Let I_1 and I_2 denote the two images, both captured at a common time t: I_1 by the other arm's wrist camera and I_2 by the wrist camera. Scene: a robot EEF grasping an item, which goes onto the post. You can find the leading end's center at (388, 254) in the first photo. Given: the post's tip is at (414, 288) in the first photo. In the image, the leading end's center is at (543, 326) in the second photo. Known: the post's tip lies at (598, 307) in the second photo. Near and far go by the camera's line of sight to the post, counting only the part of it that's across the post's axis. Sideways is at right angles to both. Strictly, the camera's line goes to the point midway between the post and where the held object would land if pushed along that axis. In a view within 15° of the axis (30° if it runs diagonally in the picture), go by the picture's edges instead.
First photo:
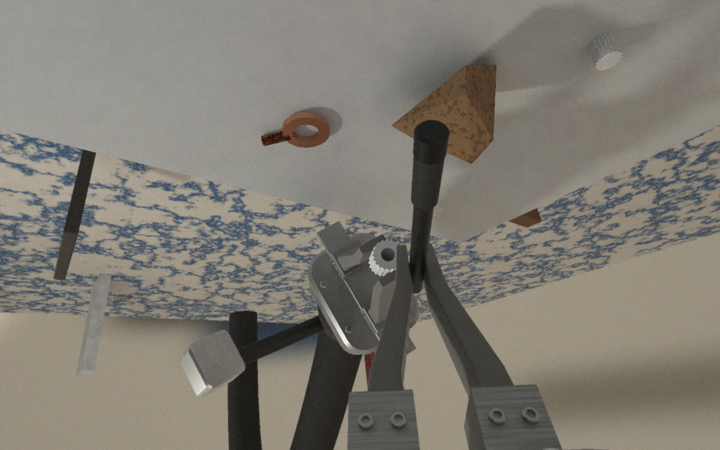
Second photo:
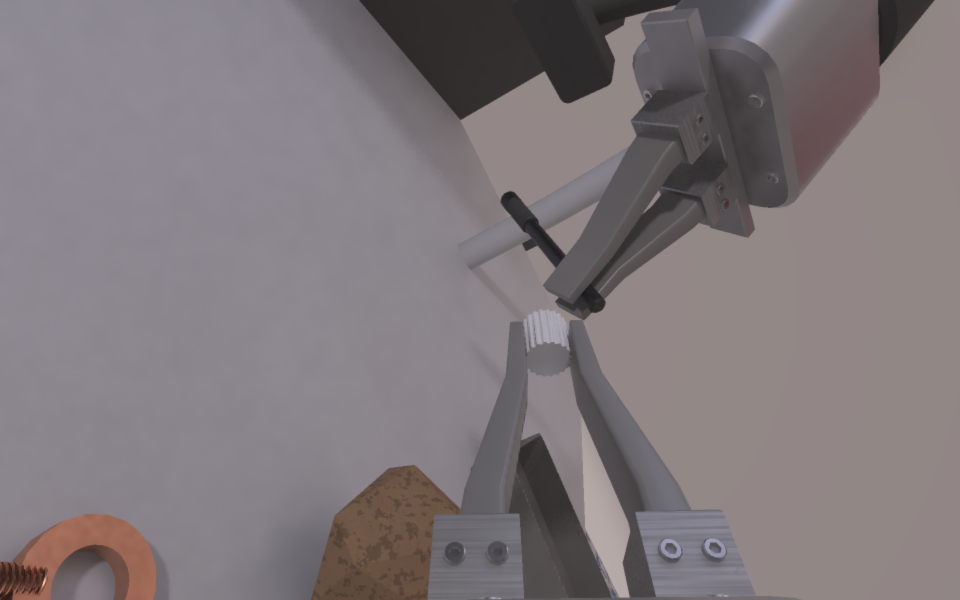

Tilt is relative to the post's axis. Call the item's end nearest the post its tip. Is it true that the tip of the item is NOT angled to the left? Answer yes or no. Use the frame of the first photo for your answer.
yes
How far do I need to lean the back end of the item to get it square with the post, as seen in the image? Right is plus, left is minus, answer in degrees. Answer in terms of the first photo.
11°
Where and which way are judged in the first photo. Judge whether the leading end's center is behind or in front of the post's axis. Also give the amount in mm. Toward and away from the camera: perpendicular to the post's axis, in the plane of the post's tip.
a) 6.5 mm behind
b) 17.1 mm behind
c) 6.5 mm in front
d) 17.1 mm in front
b
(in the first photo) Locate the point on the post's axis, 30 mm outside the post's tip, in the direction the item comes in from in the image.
(411, 314)
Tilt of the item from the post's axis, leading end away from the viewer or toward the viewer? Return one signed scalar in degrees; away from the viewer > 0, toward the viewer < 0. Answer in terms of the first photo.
-15
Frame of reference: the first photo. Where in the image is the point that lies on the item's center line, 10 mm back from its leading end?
(384, 259)
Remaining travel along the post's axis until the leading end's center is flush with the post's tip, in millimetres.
2.4 mm
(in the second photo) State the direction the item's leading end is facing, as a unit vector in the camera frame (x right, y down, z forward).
[0.01, -0.61, 0.80]
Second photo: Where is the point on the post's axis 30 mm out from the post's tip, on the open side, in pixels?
(648, 367)
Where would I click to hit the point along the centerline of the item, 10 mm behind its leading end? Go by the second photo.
(546, 347)
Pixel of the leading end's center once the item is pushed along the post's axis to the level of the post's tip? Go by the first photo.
(387, 251)
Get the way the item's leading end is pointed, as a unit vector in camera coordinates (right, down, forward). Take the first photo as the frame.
[0.09, -0.32, -0.94]
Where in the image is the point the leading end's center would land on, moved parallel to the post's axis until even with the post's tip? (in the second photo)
(540, 322)
